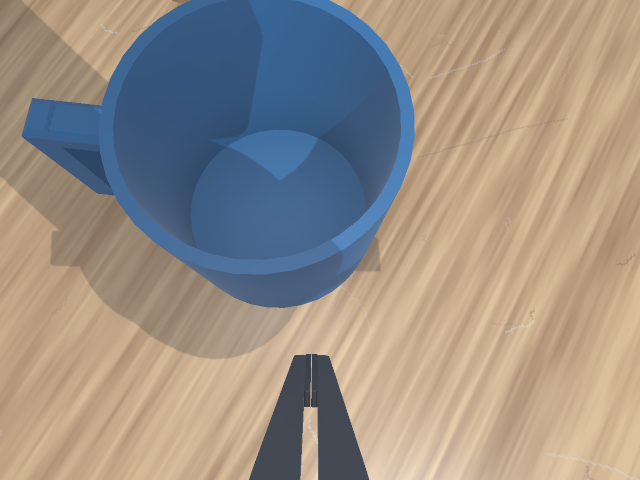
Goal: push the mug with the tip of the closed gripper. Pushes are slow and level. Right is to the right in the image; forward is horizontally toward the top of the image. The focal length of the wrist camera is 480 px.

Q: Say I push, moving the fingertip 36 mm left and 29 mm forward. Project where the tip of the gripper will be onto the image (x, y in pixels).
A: [190, 262]

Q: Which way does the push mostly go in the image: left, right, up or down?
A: left

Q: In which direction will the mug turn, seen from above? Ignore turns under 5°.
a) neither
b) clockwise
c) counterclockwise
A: b
